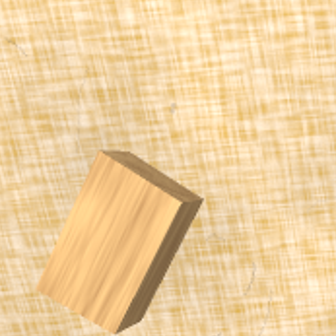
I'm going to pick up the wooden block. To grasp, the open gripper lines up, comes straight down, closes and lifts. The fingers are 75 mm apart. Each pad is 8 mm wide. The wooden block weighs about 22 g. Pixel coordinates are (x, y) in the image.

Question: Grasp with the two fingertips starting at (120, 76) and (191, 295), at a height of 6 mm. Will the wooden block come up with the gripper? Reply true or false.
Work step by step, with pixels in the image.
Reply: Way in: clear.
The fingers overlap it by 17 mm from their tips.
They meet a corner or a slope.
That's too steep for friction to hold.
Answer: false
